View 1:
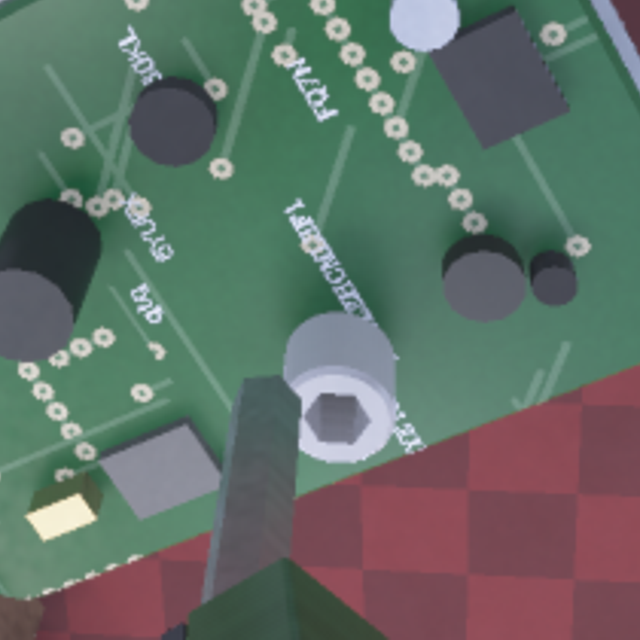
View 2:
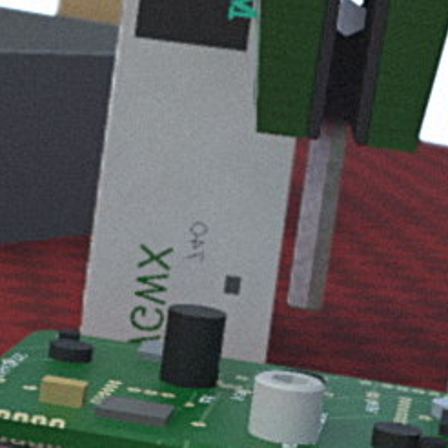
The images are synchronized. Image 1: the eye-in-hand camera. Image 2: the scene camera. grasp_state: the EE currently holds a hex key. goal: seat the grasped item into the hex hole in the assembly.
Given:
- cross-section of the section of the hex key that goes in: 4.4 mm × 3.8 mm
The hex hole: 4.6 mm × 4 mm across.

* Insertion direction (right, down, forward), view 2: [-0.14, 0.99, 0.04]
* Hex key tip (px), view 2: (304, 306)
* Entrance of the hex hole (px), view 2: (290, 379)
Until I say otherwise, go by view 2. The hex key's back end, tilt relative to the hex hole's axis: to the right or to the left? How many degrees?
0 deg
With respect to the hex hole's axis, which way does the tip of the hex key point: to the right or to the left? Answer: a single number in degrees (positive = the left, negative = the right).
0
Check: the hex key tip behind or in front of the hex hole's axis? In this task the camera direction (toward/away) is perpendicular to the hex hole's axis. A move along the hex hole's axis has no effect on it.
Behind
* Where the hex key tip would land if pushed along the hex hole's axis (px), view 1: (276, 330)
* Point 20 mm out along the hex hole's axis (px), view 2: (315, 202)
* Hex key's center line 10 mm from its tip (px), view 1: (252, 526)
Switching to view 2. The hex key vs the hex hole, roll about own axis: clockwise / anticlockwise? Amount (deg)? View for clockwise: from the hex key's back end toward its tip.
Anticlockwise, 10 deg
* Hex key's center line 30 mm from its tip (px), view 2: (341, 49)
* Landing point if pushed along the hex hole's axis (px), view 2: (296, 364)
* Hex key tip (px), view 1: (267, 399)
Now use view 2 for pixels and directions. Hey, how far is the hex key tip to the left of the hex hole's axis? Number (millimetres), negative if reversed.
-0.4
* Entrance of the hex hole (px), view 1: (336, 418)
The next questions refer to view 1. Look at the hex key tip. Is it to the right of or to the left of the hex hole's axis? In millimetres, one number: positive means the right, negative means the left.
-4.5
